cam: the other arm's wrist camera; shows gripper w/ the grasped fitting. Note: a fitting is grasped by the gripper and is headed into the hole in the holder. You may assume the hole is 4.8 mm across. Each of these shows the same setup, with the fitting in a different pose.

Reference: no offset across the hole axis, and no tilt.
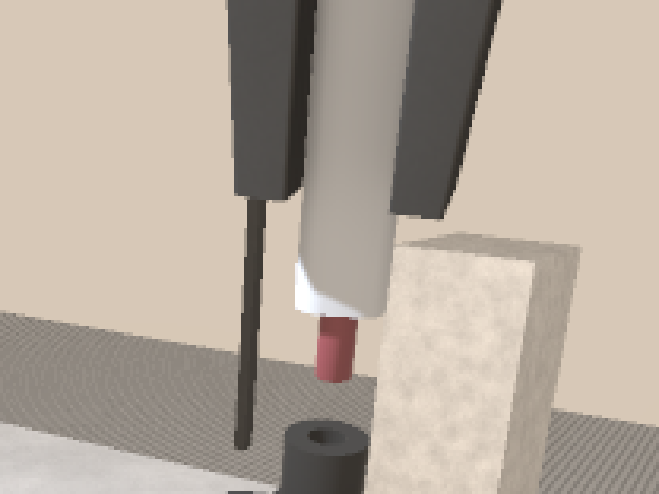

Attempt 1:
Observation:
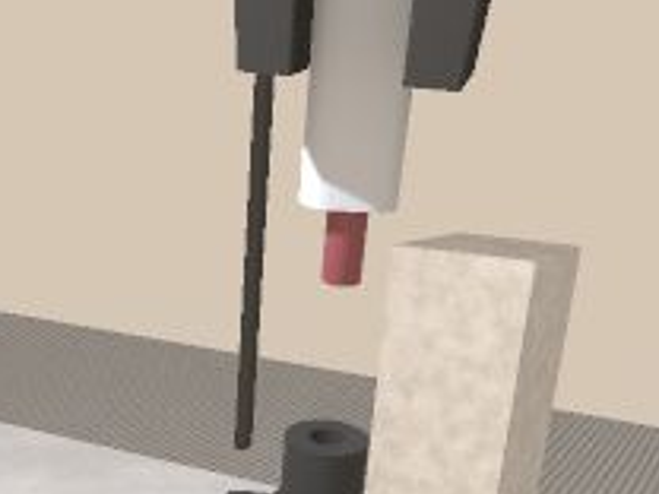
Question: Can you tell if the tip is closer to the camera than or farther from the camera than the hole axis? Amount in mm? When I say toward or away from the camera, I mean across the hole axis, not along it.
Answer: 1.3 mm closer
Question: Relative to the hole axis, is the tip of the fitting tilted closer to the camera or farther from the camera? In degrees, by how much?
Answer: 0°
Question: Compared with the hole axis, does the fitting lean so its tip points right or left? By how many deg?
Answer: 0°
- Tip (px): x=340, y=281
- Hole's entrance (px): x=327, y=436

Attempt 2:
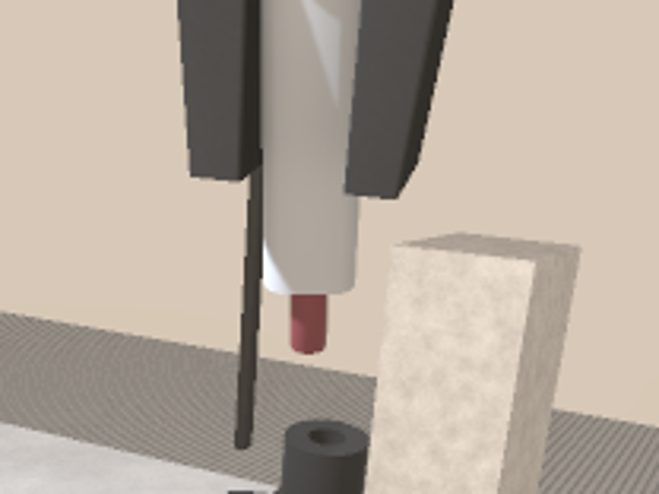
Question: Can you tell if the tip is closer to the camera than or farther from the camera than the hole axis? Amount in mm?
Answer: 3.7 mm farther
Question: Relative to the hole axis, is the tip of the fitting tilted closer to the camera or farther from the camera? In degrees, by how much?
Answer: 10° farther
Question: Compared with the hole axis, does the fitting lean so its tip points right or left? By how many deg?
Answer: 3° right
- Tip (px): x=308, y=345
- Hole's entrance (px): x=327, y=436

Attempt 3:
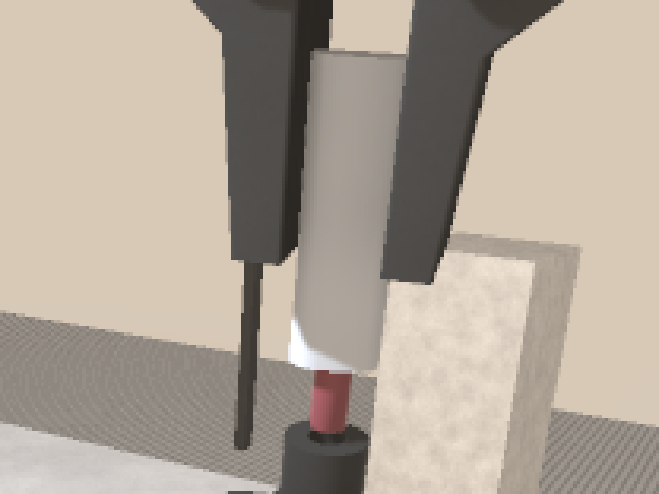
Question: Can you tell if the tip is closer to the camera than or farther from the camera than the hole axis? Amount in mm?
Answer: 0.0 mm
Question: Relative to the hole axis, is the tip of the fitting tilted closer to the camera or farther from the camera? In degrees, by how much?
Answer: 0°
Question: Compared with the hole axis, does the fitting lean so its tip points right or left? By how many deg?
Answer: 0°
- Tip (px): x=328, y=425
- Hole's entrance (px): x=327, y=436

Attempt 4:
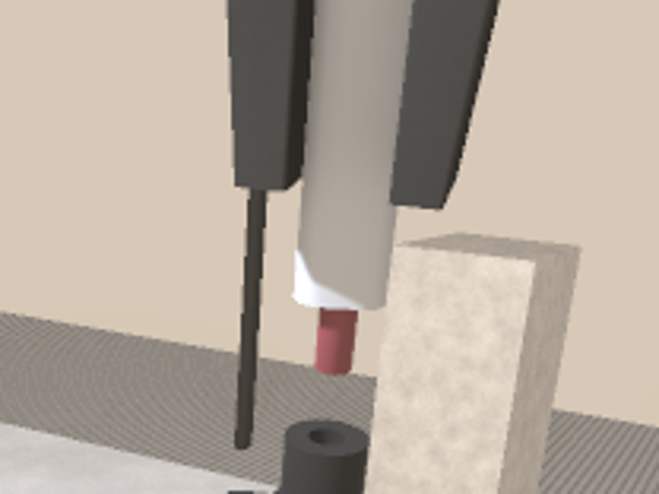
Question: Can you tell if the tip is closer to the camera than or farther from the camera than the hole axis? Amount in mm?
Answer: 0.0 mm
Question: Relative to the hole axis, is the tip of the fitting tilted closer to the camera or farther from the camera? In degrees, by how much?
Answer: 0°
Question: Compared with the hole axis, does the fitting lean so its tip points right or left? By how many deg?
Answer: 0°
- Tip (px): x=333, y=368
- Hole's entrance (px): x=327, y=436

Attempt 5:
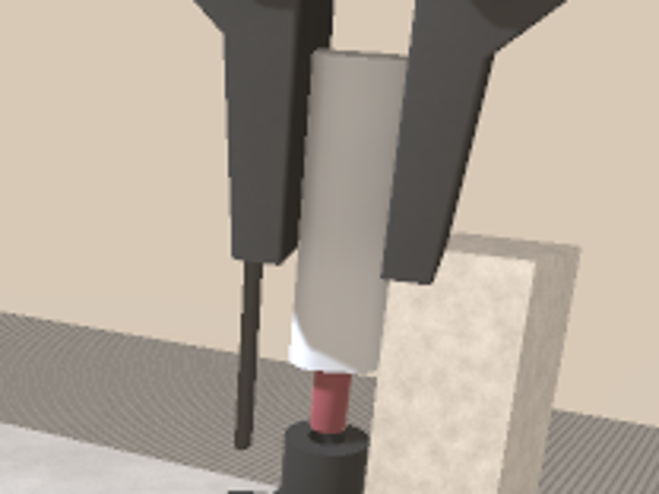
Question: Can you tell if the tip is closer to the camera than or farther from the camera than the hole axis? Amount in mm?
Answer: 0.0 mm
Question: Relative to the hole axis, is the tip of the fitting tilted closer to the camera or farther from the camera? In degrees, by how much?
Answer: 0°
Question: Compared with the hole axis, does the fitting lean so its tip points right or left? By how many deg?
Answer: 0°
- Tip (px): x=327, y=426
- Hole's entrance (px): x=327, y=436

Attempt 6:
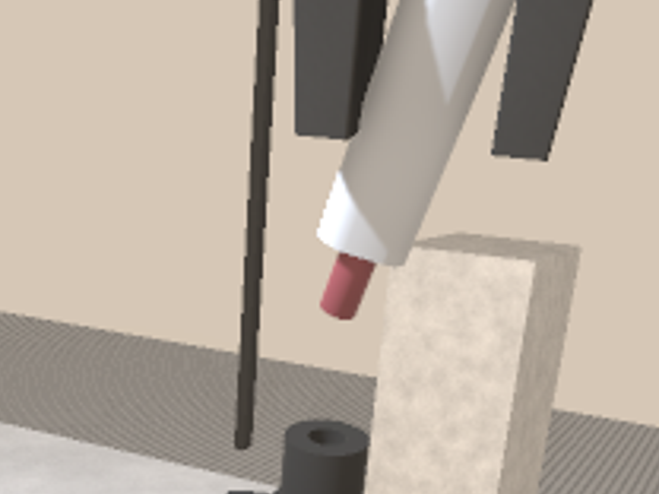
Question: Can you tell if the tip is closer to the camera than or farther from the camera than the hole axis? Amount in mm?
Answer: 3.3 mm farther
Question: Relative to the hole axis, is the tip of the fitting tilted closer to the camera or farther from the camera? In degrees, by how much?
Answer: 8° farther
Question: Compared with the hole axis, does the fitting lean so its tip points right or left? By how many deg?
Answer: 14° left
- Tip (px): x=337, y=310
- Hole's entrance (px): x=327, y=436

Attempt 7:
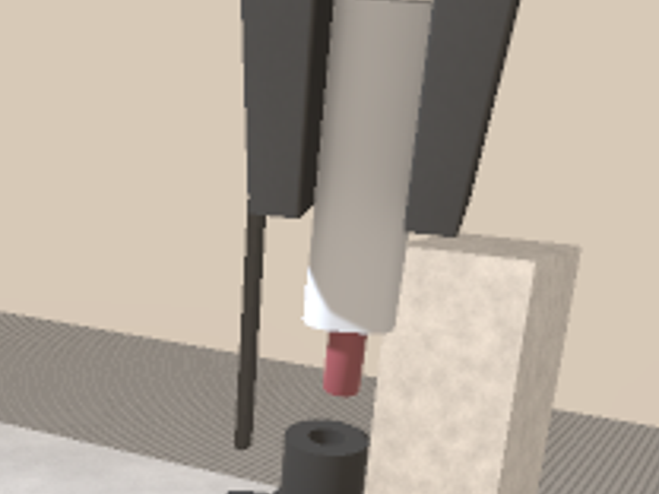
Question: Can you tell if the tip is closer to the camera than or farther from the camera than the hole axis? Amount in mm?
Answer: 0.6 mm closer
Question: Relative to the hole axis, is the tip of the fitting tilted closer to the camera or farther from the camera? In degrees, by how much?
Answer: 1° farther
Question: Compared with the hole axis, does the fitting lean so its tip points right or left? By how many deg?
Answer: 1° left
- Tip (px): x=341, y=389
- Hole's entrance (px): x=327, y=436
